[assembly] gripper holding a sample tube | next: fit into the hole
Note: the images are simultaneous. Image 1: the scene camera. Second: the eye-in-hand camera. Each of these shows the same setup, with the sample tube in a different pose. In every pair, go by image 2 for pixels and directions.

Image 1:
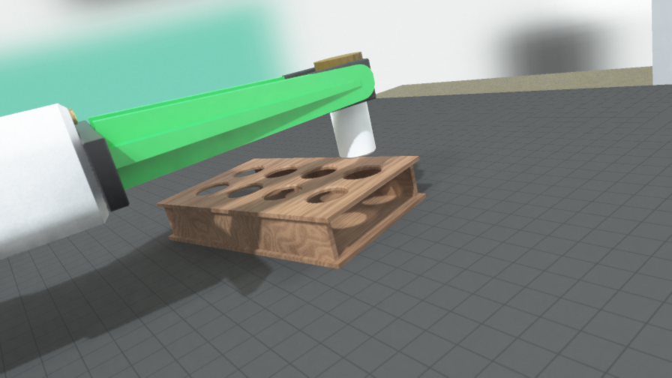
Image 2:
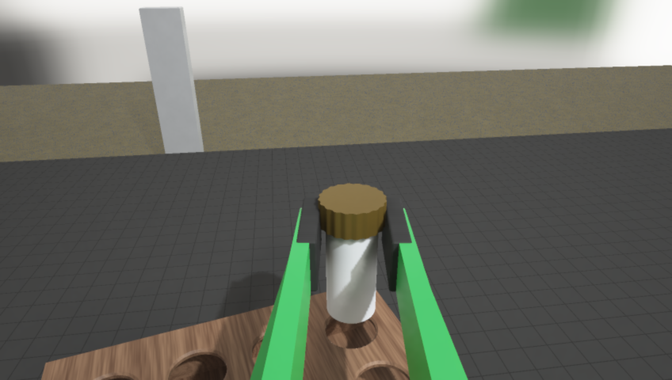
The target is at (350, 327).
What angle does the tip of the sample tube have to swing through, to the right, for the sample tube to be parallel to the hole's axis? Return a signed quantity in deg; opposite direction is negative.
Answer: 0
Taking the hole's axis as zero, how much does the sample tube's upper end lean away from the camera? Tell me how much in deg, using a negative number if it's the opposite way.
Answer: 0
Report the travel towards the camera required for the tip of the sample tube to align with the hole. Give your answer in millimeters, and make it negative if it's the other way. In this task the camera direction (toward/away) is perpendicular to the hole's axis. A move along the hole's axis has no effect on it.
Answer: 0
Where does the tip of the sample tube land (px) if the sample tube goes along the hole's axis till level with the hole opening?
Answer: (350, 327)

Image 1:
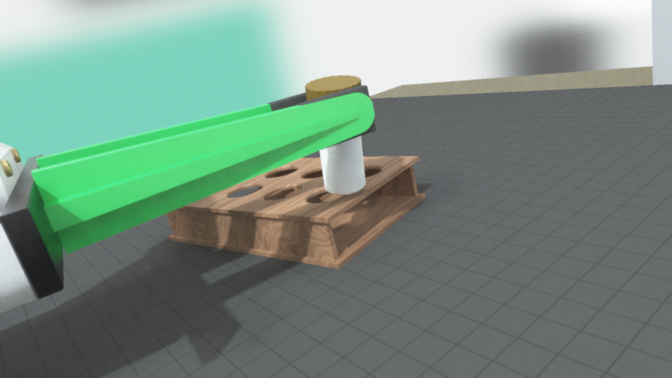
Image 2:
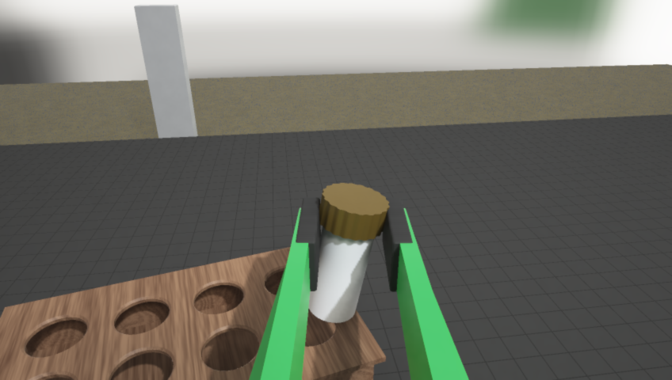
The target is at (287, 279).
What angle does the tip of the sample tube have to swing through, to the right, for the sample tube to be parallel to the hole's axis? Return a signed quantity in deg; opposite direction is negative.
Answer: +11
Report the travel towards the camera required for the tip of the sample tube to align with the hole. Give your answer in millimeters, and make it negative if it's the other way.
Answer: -23
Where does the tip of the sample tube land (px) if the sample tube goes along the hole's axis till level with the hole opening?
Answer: (331, 313)

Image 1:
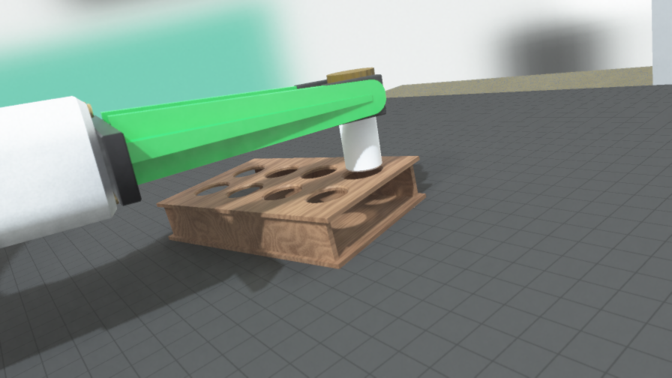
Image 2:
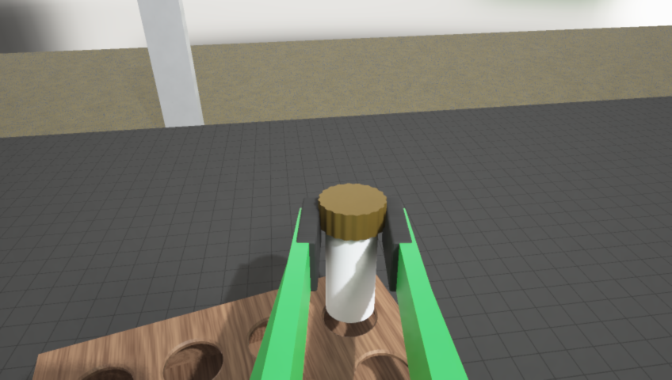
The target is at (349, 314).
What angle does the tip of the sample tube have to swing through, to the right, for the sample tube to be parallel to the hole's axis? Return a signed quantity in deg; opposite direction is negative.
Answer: +1
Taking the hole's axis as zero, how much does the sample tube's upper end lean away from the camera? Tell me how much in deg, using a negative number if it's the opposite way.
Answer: +3
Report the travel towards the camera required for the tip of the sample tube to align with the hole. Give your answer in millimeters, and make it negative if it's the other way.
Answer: +2
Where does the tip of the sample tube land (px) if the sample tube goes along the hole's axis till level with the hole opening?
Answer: (349, 311)

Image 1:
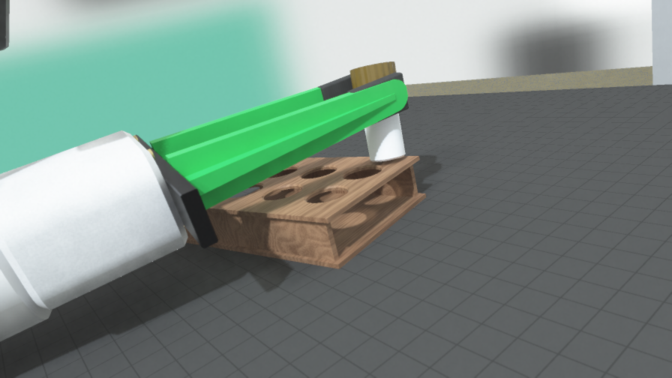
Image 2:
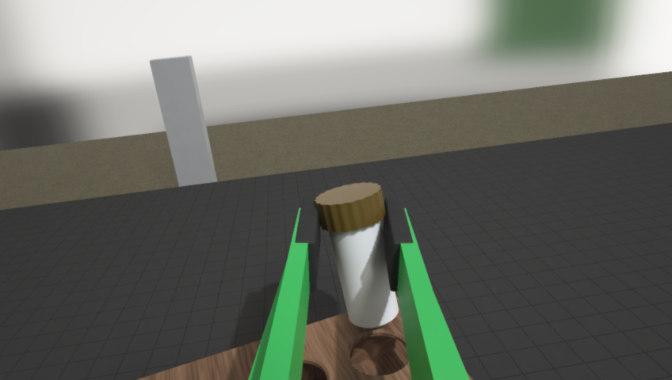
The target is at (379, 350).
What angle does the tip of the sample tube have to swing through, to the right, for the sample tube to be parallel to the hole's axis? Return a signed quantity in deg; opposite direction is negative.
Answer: -7
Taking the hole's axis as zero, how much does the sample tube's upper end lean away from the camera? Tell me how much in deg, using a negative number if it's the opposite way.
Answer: +6
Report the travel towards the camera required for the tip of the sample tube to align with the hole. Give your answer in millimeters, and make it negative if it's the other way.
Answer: +18
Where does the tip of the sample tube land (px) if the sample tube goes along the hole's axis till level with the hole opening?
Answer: (374, 318)

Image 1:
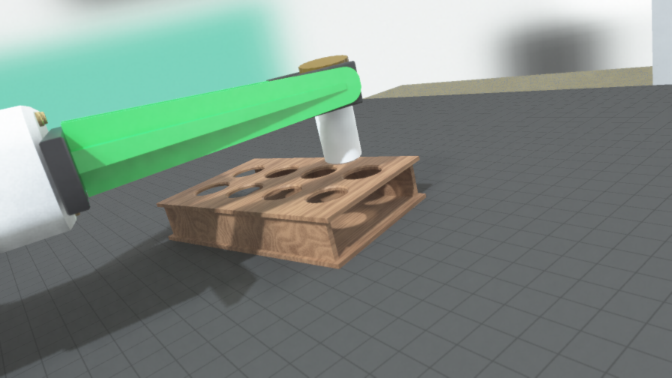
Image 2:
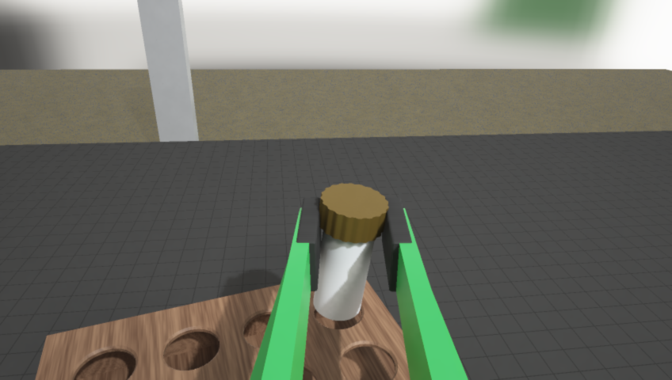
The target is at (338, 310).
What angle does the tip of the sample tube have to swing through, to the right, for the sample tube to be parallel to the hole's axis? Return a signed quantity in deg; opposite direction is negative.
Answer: +6
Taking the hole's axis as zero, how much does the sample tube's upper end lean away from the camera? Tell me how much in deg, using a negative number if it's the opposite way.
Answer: -2
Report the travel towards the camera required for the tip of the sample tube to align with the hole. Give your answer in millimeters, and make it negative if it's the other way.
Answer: -8
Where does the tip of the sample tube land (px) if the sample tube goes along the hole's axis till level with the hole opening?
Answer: (336, 324)
